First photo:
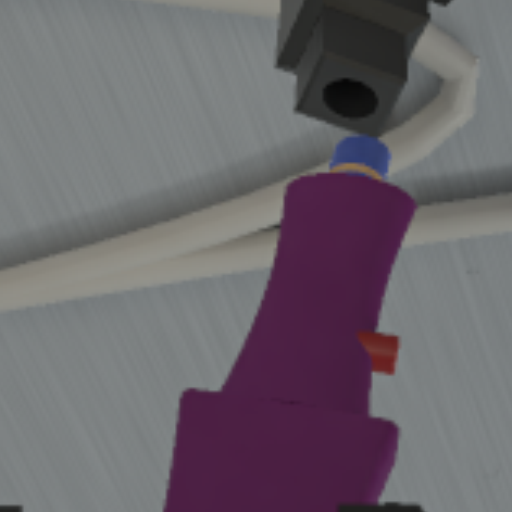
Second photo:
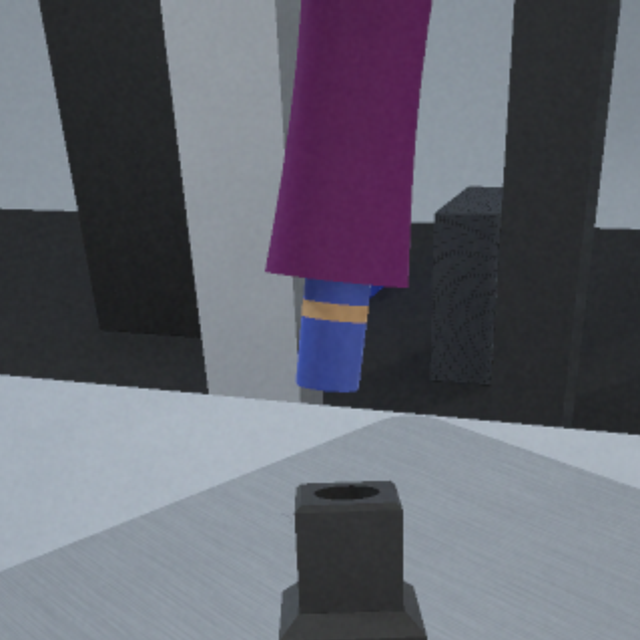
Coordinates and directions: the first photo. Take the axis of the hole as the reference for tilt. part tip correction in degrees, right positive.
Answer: -8

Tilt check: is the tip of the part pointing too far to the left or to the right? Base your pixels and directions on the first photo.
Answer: right

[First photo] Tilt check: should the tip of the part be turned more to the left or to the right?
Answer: left

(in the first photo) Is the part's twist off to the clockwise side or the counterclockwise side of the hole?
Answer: counterclockwise

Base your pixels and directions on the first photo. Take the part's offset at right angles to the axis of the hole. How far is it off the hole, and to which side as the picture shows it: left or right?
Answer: 1.0 mm to the right

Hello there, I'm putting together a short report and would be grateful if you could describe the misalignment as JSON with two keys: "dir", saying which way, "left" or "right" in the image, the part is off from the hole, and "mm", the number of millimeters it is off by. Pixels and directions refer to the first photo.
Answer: {"dir": "right", "mm": 1.0}

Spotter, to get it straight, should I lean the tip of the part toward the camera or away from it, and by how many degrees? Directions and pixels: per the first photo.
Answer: Toward the camera, 3°

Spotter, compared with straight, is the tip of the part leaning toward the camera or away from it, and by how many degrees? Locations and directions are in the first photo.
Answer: Away from the camera, 3°
